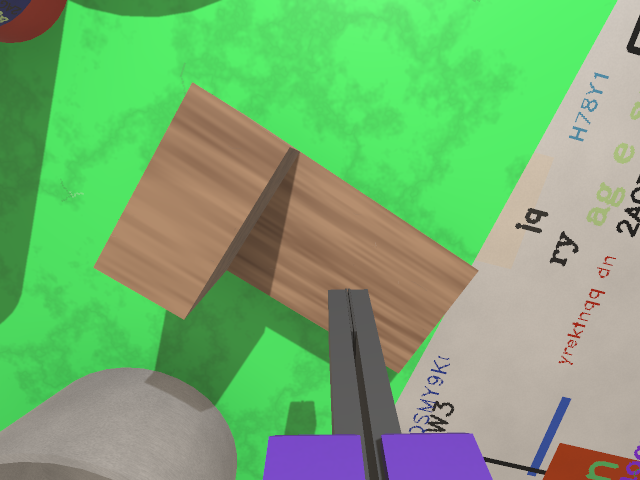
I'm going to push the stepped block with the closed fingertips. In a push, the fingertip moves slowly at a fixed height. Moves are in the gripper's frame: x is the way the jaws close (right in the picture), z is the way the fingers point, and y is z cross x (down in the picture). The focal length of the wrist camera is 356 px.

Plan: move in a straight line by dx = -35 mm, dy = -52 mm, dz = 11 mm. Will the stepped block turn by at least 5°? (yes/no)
yes
